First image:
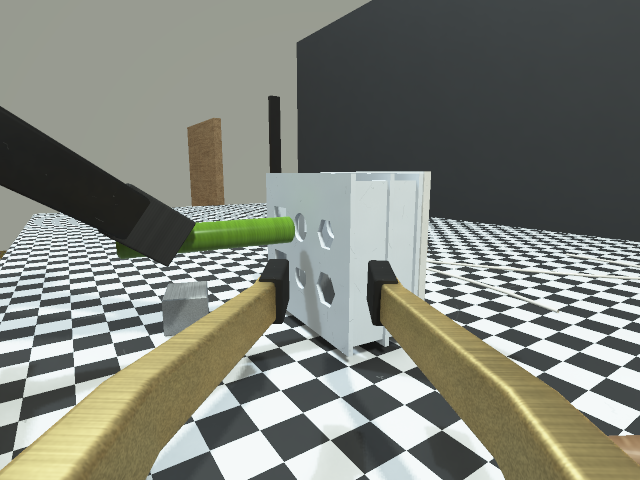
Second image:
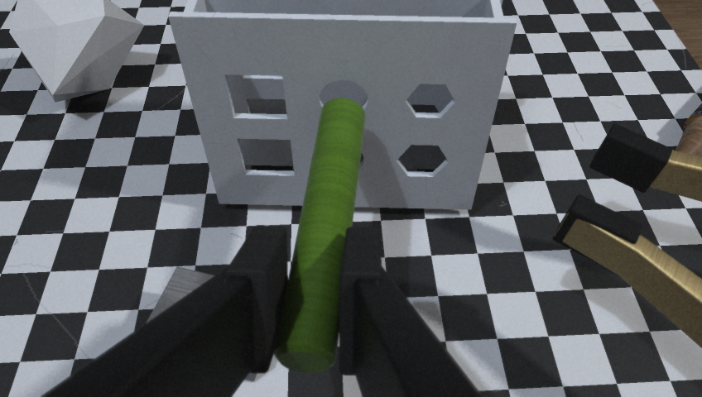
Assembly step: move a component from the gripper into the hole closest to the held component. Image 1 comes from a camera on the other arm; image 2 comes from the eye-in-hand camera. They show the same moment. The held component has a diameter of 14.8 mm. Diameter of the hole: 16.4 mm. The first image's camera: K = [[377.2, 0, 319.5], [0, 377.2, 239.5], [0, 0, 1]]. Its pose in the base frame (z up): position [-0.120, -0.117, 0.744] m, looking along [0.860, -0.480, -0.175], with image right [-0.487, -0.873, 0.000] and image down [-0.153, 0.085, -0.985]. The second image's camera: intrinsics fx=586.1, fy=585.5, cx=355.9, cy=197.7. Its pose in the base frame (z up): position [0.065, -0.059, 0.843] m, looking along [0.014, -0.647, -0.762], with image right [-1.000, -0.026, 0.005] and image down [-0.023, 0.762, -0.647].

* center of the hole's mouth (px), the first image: (300, 227)
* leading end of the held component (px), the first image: (291, 229)
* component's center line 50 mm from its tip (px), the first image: (199, 236)
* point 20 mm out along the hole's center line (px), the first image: (267, 229)
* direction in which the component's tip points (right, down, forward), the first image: [0.90, -0.09, 0.42]
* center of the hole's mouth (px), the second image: (343, 99)
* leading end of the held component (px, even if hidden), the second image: (343, 112)
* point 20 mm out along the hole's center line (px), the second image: (341, 141)
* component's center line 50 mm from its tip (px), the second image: (324, 234)
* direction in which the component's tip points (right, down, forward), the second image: [0.09, -0.77, 0.63]
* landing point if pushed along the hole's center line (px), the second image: (344, 101)
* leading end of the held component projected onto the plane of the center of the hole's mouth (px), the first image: (300, 228)

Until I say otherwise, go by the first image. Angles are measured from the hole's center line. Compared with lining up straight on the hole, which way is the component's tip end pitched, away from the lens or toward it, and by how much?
Toward the lens, 4°

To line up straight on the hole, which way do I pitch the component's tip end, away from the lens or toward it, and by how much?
Away from the lens, 4°

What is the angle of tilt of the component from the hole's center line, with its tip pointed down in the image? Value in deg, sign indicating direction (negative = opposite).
0

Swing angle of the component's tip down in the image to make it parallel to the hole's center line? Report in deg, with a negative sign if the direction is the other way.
0

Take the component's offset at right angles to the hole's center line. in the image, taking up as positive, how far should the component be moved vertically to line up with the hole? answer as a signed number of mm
+0.7 mm
